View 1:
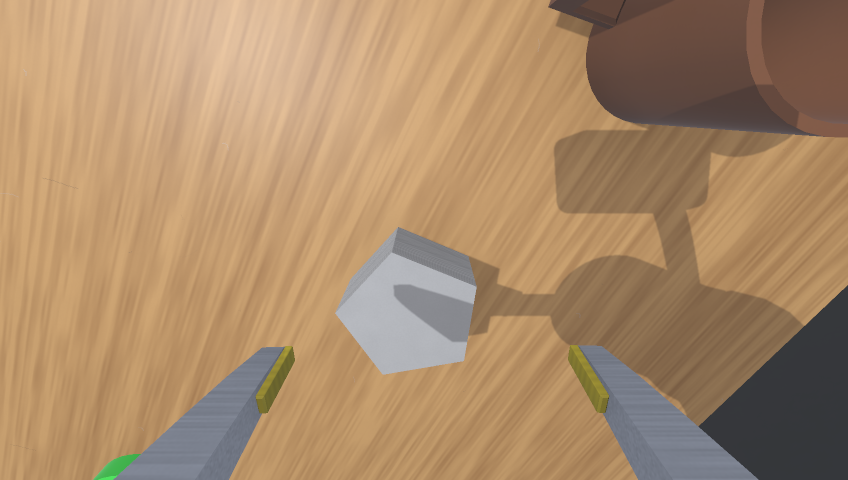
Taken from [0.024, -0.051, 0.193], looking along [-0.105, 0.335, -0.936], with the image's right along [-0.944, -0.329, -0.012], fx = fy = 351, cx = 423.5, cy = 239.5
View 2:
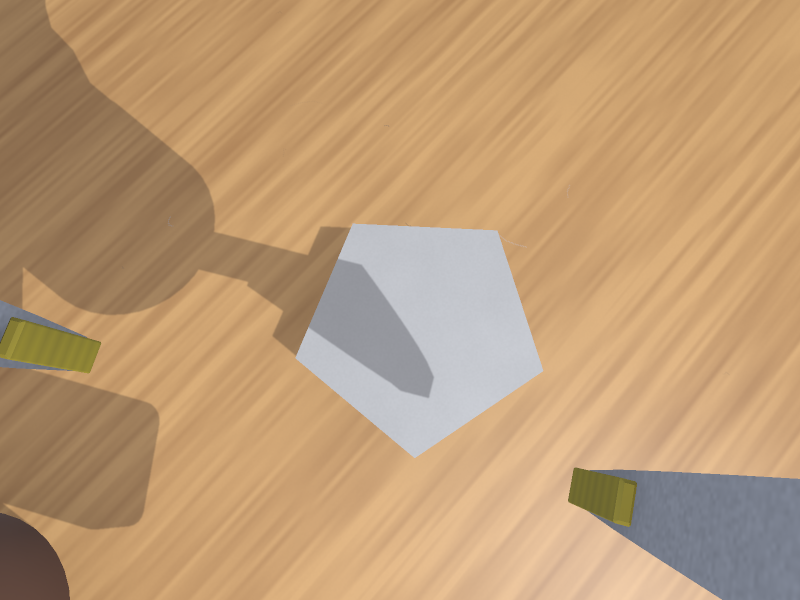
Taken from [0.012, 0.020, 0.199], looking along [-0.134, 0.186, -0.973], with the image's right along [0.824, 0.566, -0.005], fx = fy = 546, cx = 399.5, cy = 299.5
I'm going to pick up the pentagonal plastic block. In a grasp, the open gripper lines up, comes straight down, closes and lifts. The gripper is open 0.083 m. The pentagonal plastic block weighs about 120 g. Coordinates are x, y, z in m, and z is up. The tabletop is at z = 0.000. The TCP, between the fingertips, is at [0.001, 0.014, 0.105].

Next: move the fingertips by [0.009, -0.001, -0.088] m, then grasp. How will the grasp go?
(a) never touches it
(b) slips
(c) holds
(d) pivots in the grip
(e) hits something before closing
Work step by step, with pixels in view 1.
Open fingertips: [337, 241] and [492, 239]
Their height above the table: 0.017 m
Way in: clear.
The fingers overlap it by 0.021 m from their tips.
They meet a corner or a slope.
That's too steep for friction to hold.
Answer: b
